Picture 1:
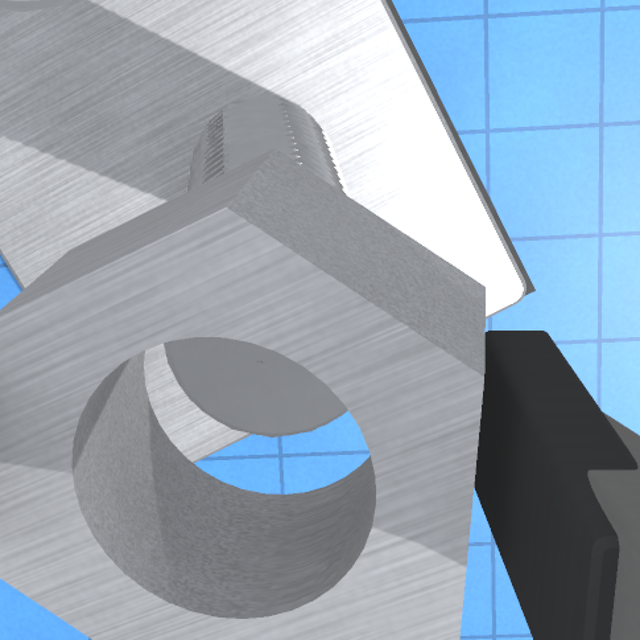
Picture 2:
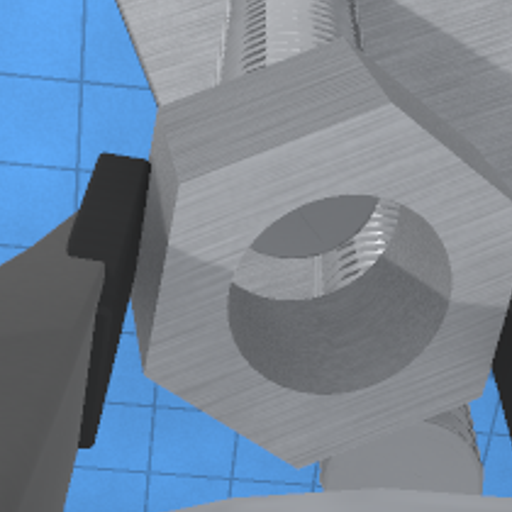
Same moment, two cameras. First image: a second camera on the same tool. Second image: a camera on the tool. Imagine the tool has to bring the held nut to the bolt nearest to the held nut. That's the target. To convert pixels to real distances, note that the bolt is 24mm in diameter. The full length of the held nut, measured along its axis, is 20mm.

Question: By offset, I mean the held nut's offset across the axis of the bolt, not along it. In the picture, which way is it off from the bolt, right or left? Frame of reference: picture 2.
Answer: right
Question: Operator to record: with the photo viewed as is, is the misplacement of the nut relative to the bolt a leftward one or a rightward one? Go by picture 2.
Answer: Rightward
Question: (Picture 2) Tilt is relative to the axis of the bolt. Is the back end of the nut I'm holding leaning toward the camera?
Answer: No.
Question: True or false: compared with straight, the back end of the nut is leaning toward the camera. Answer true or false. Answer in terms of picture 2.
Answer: false
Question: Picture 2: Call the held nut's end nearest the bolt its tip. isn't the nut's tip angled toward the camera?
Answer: yes
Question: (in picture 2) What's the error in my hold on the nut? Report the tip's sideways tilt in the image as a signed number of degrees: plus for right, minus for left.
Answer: -11°
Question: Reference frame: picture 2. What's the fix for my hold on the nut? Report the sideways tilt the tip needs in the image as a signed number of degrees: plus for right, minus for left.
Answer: 11°
